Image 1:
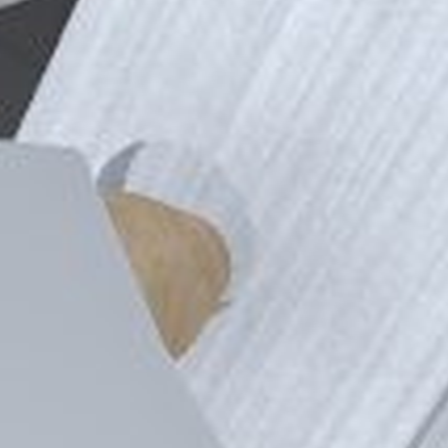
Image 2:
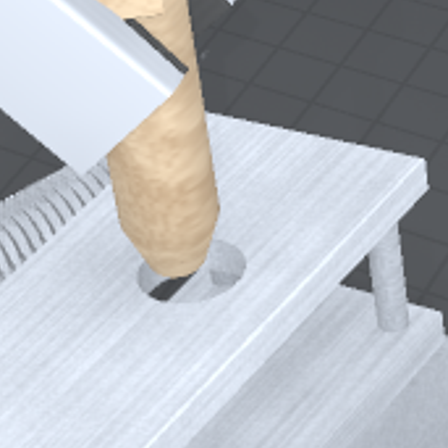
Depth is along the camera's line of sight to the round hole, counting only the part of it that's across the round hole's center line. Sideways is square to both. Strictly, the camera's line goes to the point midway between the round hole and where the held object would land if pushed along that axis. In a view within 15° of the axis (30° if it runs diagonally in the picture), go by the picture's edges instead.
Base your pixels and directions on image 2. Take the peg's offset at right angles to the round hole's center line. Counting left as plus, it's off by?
1.7 mm
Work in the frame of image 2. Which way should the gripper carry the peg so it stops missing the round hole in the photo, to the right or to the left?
It should carry it to the right.
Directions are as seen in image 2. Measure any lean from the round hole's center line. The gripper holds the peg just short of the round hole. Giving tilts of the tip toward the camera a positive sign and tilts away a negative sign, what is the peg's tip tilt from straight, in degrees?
-6°
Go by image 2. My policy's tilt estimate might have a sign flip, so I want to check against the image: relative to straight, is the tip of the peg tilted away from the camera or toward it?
The tip is tilted away from the camera.
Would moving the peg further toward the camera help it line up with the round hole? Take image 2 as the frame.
Yes
